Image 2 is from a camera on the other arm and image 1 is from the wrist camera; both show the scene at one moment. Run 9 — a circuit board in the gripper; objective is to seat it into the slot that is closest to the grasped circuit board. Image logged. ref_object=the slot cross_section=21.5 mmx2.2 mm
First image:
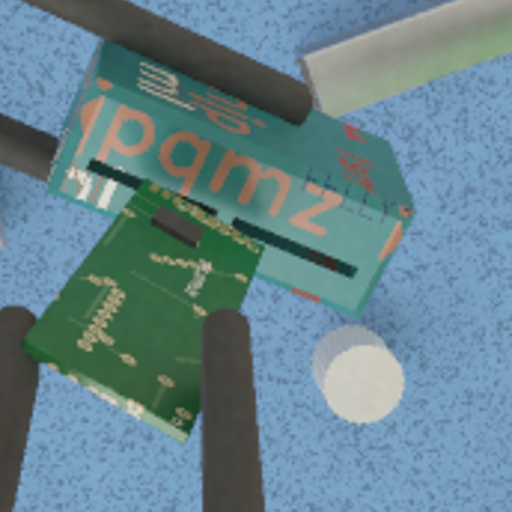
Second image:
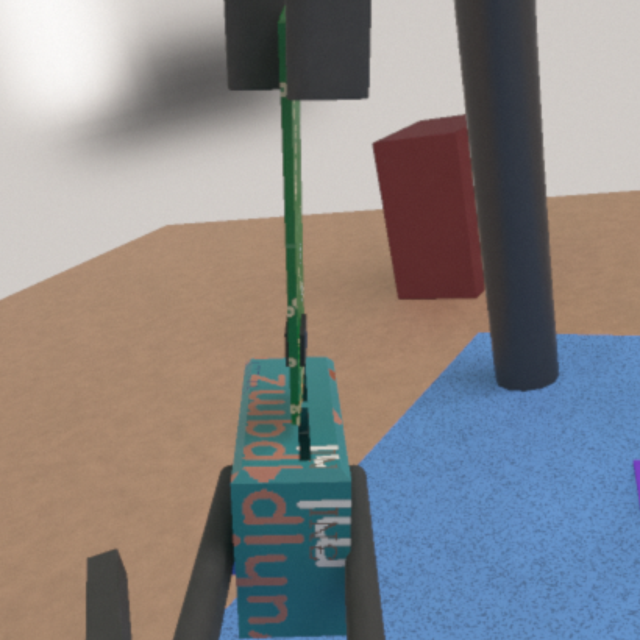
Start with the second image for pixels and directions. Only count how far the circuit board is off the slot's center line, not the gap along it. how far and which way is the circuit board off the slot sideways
1.0 mm left

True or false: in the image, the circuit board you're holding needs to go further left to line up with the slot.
False

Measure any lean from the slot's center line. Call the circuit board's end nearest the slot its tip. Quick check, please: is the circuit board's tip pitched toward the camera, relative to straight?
No

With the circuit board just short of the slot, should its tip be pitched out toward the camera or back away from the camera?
Out toward the camera

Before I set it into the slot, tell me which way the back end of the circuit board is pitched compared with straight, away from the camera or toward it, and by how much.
Toward the camera by 11°

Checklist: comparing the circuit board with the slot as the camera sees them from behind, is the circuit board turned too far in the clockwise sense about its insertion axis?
Yes

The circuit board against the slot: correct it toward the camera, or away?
toward the camera

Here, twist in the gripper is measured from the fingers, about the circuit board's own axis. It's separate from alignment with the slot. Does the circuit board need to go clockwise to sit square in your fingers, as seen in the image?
No

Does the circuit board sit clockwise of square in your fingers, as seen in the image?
Yes
